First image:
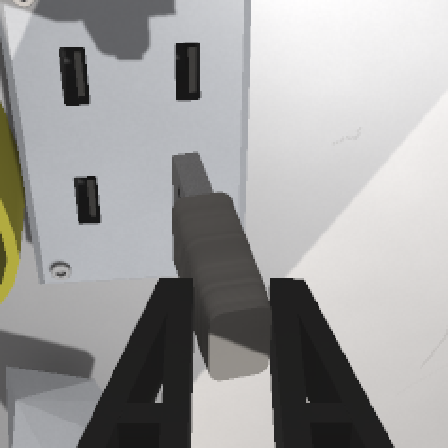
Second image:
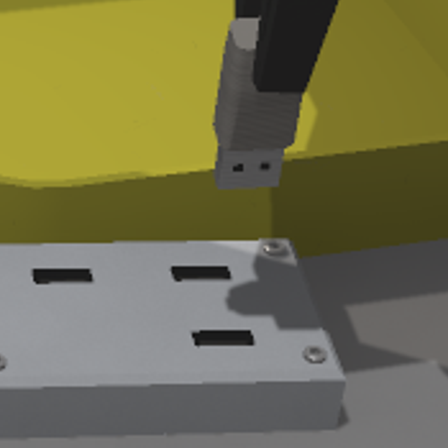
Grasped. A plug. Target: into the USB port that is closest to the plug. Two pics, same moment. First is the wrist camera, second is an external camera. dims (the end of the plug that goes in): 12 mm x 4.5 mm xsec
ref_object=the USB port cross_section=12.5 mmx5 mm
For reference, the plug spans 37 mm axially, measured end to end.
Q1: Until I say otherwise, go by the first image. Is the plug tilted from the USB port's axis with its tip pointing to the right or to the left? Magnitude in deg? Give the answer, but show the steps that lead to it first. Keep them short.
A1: Tip at (185, 182)
30 mm back along its center line: (228, 309)
If it were straight, that would be at (200, 303)
The difference has a component of 26.6 px to the right
At about 6.98 px/mm, that's 26.6 / 6.98 = 3.8 mm
Its rear end leans asin(3.8 / 30) = 7° that way, so its tip points to the left
Answer: left, 7 degrees

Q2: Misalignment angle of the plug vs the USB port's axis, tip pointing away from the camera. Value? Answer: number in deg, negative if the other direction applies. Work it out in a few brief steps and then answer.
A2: If it were straight, the plug would be seen about 35° from end-on
It's seen about 40° from end-on
Its rear end leans 40 - 35 = 5° further from the camera, so its tip points nearer to the camera
Answer: -5

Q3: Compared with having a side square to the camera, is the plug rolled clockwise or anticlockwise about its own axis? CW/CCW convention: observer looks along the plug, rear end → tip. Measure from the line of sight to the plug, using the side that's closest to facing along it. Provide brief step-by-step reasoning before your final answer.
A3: Across its tip, its midline runs from (172, 183) to (198, 180)
Square to the camera, that would run from (172, 186) to (198, 177)
So it's rolled about 14° clockwise
Answer: clockwise

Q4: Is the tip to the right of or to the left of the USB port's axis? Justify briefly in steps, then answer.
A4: Tip at (185, 182), USB port at (187, 72)
Gap along the axis ≈ 36.3 mm
Pushed straight in, it lands at (171, 73)
Its miss has a component of 15.9 px to the left
Scale that way ≈ 5.17 px/mm
Offset = 15.9 / 5.17 = 3.1 mm
Answer: left

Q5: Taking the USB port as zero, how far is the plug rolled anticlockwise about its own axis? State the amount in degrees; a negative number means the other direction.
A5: 0

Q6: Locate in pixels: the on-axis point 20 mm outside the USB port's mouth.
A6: (196, 127)

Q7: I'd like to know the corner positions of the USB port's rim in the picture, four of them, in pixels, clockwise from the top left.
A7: (174, 43), (200, 42), (200, 100), (175, 101)

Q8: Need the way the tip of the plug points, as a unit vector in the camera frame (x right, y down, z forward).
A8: [-0.24, -0.69, 0.68]

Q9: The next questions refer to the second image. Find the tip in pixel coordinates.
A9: (245, 181)

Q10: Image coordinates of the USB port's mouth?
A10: (223, 338)

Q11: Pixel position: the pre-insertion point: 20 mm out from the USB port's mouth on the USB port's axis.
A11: (237, 258)

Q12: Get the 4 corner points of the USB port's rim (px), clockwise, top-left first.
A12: (190, 331), (250, 329), (256, 344), (195, 346)

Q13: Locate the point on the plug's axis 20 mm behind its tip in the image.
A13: (258, 103)

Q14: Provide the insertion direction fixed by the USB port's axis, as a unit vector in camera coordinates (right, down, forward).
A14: [-0.05, 0.78, 0.62]

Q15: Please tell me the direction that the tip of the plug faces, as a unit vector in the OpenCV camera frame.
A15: [-0.01, 0.69, 0.72]

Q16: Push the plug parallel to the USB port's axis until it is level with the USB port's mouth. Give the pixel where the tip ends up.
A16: (219, 328)
